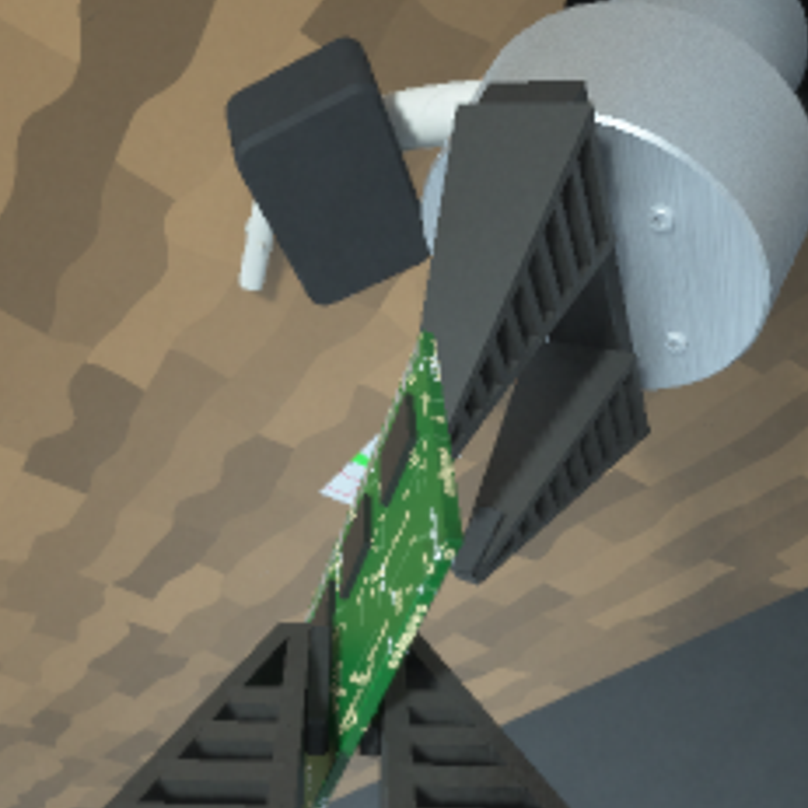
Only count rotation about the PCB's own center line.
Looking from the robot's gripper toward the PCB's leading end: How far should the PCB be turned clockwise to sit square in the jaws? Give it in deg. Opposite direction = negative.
-17
